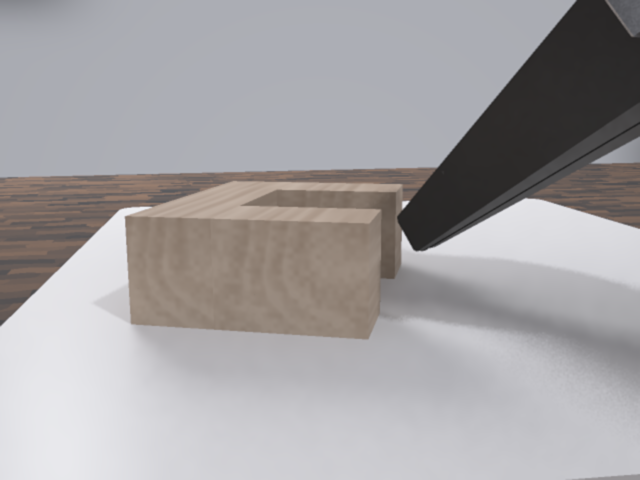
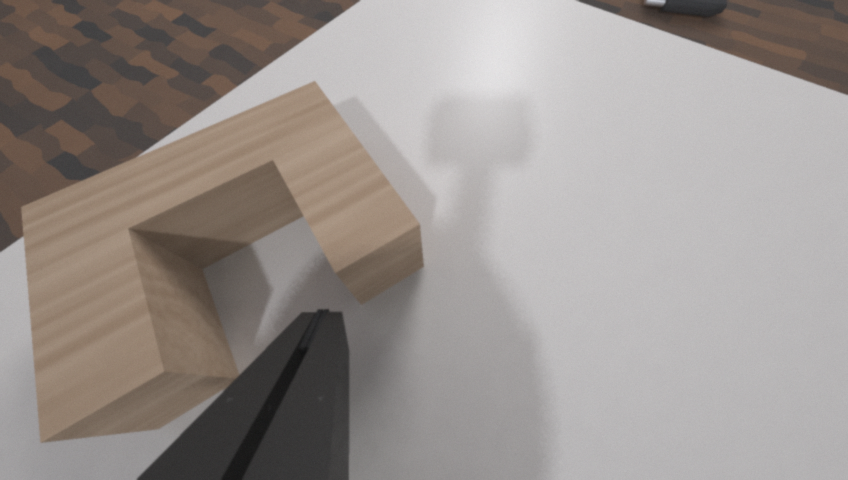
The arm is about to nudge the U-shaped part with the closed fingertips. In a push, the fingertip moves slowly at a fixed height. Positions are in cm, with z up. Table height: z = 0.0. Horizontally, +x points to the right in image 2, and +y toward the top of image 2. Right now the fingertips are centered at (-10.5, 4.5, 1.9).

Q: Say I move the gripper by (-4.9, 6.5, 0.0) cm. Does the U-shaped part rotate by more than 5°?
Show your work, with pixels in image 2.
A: The push goes from (327, 328) to (221, 154).
In image 2, it goes mostly up.
The center of mass is at (238, 228). Projected to the push's height, it's at (233, 224).
The push's line passes right of the center of mass.
Pushing up, right of the center of mass, turns it counterclockwise.
Answer: Yes.
